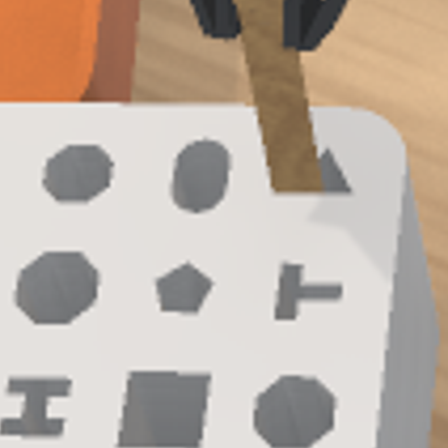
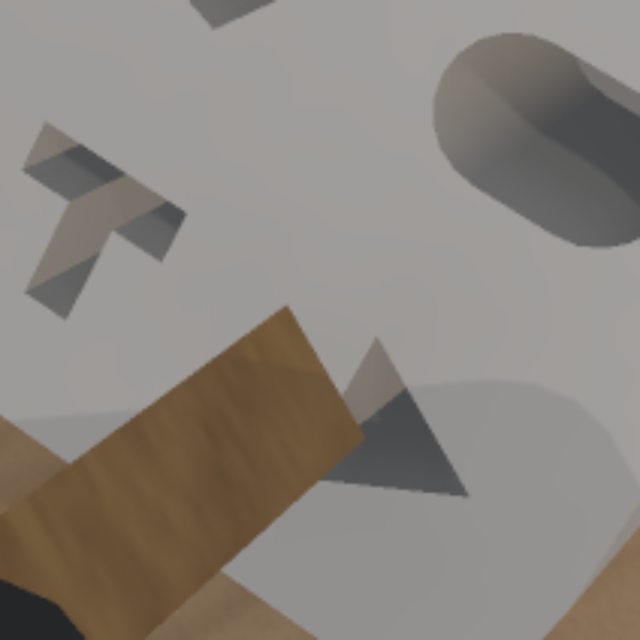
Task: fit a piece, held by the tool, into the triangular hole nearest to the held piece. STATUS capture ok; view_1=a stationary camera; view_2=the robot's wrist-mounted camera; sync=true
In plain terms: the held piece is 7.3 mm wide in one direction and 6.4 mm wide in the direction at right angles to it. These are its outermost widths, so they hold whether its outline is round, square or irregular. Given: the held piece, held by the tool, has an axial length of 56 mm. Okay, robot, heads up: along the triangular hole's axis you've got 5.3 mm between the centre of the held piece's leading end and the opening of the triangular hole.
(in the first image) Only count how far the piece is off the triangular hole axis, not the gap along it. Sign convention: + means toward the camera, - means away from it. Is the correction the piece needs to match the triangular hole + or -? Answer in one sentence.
The correction is -.
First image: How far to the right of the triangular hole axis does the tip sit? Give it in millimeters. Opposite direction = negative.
-3.3
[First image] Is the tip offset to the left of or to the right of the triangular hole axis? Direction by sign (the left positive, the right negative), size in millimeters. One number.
3.3
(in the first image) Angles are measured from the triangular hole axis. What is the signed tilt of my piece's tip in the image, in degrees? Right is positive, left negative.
-2°
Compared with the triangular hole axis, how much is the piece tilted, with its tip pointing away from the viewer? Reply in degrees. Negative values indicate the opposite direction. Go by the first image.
0
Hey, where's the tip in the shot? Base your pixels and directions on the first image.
[300, 182]
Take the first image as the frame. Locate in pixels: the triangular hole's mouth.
[324, 178]
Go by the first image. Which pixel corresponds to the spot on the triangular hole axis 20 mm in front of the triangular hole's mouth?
[306, 100]
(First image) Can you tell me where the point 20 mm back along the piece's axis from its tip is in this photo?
[285, 101]
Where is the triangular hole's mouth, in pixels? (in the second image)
[379, 437]
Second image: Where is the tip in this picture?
[292, 387]
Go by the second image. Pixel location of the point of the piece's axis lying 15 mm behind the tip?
[162, 492]
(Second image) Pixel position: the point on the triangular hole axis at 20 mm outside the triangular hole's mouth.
[217, 572]
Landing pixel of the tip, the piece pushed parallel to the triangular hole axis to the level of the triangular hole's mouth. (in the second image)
[332, 357]
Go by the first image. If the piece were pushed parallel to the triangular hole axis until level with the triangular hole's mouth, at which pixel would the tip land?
[305, 201]
